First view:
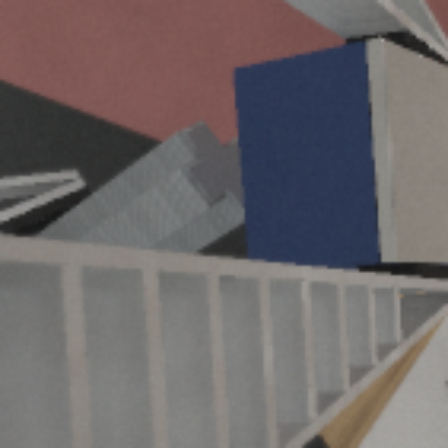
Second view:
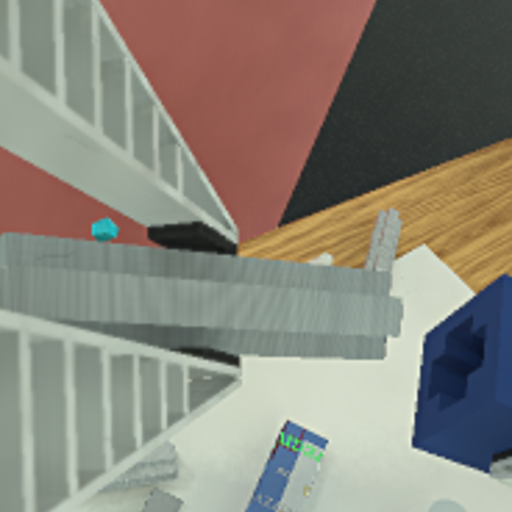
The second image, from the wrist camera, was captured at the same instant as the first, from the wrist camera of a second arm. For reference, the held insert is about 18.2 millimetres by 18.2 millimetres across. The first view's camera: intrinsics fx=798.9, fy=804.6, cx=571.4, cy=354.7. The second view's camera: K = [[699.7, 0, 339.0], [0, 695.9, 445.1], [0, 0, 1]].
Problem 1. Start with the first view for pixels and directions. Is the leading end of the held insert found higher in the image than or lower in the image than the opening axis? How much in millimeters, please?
Higher, 4.1 mm

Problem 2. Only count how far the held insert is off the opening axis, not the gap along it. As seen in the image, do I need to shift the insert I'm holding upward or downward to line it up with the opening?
downward

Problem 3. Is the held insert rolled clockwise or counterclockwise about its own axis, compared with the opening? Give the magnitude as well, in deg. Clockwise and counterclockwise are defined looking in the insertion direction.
Clockwise, 28 degrees

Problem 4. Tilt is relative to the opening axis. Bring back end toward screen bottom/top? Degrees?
Toward screen top, 20°

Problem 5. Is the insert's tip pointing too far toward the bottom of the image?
No

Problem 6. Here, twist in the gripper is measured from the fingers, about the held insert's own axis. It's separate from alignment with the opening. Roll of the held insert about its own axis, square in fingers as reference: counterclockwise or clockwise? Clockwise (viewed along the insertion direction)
Clockwise
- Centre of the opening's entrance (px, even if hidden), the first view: (311, 181)
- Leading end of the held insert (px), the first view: (226, 168)
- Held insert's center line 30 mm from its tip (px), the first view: (125, 237)
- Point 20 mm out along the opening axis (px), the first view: (225, 192)
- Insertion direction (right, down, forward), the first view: [0.91, -0.01, -0.41]
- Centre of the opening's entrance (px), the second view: (455, 363)
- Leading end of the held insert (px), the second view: (380, 316)
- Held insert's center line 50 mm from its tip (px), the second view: (142, 300)
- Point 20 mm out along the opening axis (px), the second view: (377, 331)
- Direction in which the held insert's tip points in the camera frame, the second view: [0.88, -0.03, 0.48]
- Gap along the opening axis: 19.6 mm
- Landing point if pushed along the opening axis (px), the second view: (456, 348)
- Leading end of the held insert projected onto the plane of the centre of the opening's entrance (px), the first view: (310, 156)
